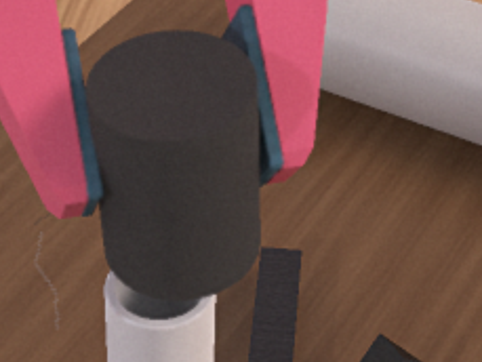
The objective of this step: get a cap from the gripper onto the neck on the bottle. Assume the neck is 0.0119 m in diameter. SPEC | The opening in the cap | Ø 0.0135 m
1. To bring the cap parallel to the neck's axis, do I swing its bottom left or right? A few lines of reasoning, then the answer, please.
Bottom at (182, 243)
20 mm back along its center line: (172, 99)
If it were straight, that would be at (183, 97)
The difference has a component of 10.6 px left
At about 10.35 px/mm, that's 10.6 / 10.35 = 1.0 mm
Its back end leans asin(1.0 / 20) = 3° that way, so its bottom points right
Answer: Left

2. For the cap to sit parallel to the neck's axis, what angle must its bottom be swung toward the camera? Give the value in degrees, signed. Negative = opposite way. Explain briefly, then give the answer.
If it were straight, the cap would be seen about 45° from end-on
It's seen about 44° from end-on
Its back end leans 45 - 44 = 1° toward the camera, so its bottom points away from the camera
Answer: 1
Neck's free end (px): (160, 285)
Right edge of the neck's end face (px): (215, 284)
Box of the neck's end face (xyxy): [104, 245, 215, 327]
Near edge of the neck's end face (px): (159, 327)
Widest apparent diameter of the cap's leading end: 156 px
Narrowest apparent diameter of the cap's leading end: 113 px
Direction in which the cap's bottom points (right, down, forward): [0.00, 0.78, 0.62]
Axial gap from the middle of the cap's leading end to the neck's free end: 6.1 mm
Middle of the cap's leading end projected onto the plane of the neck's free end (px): (182, 283)
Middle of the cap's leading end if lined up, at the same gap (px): (159, 245)
